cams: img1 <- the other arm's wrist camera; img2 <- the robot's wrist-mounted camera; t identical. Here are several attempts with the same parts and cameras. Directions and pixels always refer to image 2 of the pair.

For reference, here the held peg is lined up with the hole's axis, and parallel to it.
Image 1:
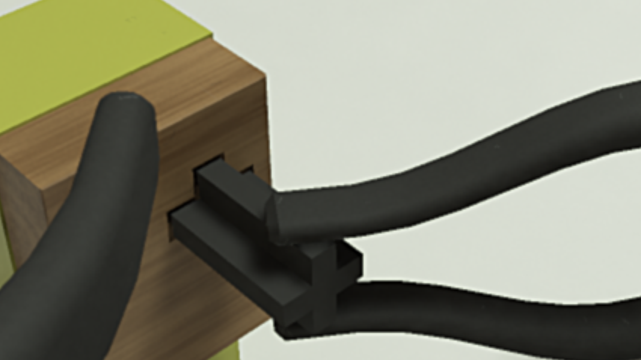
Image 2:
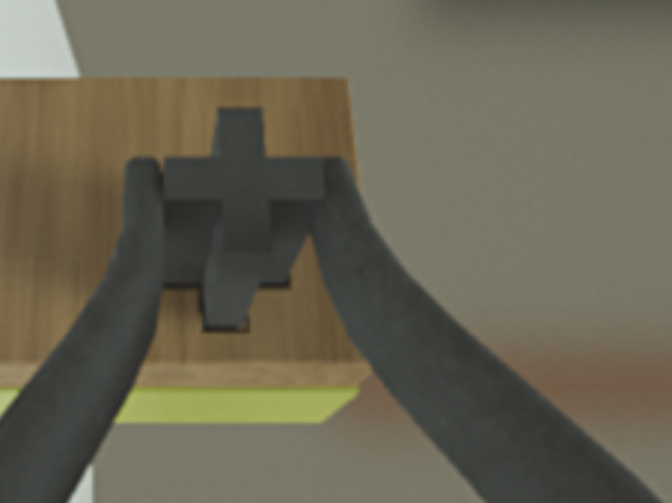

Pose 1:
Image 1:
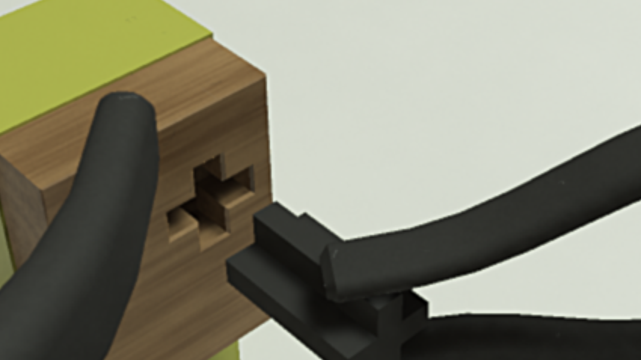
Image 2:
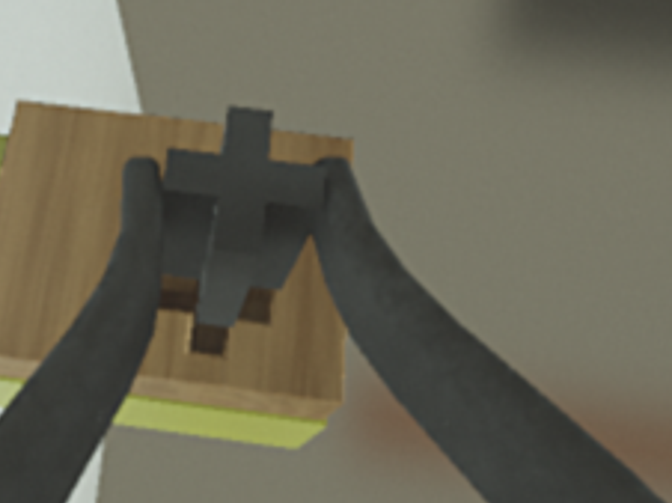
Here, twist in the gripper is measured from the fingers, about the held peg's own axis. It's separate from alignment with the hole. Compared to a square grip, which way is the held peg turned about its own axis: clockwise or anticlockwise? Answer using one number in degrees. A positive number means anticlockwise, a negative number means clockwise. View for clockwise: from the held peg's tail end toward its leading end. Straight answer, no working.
-7.7
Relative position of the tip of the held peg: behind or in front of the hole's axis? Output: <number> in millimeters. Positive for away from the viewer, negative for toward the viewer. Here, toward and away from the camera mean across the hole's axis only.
0
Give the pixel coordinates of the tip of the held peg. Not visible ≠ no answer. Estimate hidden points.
(221, 264)
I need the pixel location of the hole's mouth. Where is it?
(213, 296)
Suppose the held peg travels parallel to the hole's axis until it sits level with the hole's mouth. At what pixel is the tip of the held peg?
(213, 296)

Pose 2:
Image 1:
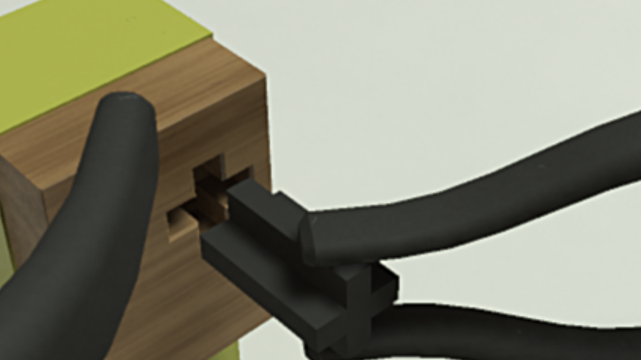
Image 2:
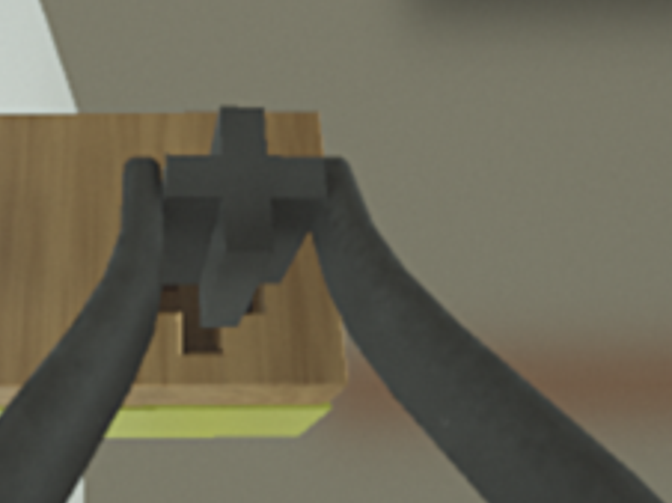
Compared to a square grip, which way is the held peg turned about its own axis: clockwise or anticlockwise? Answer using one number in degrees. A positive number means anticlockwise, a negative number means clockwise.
0.0
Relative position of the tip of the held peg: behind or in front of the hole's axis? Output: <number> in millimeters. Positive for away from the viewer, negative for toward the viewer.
2
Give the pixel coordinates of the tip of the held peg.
(217, 266)
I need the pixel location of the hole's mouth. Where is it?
(200, 292)
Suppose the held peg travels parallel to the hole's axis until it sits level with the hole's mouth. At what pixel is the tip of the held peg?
(211, 287)
